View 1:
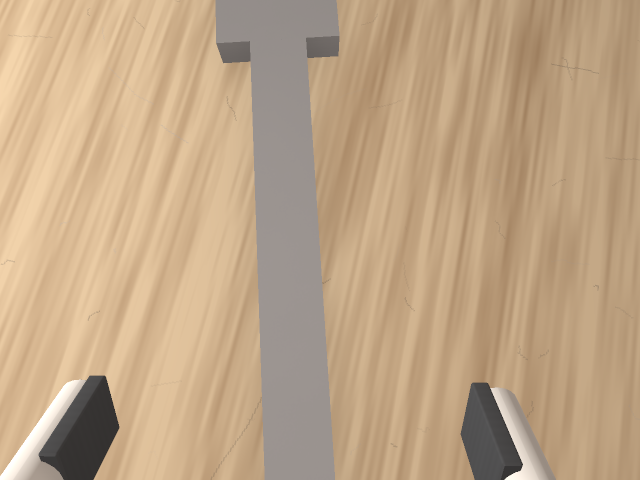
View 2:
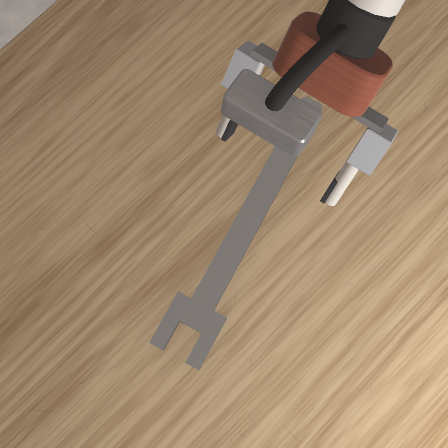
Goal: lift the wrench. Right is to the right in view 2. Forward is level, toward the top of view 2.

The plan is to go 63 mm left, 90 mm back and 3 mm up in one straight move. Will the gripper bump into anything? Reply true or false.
false
